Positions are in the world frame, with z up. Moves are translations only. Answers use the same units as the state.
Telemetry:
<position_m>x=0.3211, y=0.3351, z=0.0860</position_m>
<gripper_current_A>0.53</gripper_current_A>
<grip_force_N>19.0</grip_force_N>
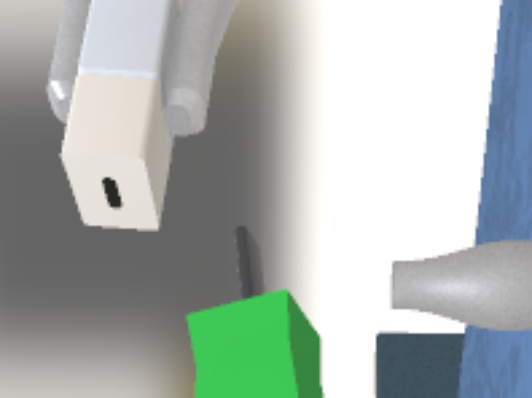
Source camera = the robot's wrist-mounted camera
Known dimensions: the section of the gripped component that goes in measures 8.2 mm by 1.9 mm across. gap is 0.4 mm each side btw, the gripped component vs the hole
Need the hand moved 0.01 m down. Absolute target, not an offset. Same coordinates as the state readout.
x=0.3211, y=0.3351, z=0.0760
